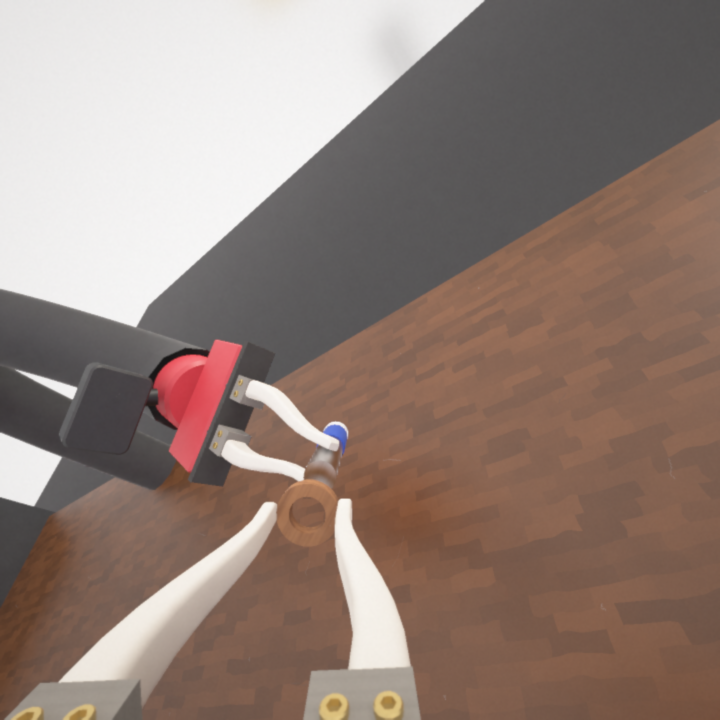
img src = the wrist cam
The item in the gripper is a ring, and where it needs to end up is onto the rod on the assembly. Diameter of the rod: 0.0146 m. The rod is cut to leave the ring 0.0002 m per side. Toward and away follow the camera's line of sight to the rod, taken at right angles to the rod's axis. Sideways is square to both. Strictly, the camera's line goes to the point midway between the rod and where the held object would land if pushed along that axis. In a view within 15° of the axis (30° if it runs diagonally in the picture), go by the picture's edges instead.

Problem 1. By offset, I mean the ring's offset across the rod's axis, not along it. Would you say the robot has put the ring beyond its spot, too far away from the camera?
Yes
